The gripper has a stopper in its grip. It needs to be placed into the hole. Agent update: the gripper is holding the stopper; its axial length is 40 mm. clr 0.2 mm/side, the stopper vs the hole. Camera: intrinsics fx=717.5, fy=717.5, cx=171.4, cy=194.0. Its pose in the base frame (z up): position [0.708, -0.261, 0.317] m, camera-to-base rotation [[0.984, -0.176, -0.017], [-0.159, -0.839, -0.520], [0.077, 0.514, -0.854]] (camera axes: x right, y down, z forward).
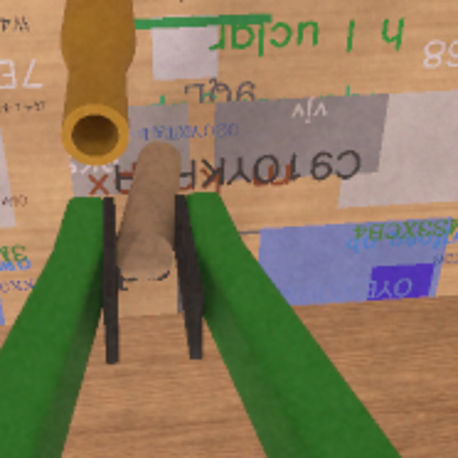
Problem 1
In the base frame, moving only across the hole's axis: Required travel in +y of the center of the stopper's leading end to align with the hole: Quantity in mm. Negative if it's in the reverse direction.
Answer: +6.2
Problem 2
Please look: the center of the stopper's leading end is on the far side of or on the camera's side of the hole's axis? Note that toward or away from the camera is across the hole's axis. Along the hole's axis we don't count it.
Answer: Far side
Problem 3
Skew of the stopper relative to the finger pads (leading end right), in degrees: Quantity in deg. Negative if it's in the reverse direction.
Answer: +8
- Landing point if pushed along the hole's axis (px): (157, 146)
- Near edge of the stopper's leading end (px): (159, 141)
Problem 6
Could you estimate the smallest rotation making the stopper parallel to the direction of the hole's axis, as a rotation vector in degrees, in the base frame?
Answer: [1, 8, 0]
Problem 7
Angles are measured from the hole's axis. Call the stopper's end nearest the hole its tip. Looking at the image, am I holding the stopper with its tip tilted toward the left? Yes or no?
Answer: No
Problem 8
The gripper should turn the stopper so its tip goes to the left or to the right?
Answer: So the tip goes to the left.
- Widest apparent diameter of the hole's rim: 47 px
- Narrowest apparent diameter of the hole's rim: 42 px
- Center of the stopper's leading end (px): (159, 160)
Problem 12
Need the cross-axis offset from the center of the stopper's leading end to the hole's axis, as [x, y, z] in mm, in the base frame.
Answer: [-15.1, 6.2, 0.0]
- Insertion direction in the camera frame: [-0.08, -0.51, 0.85]
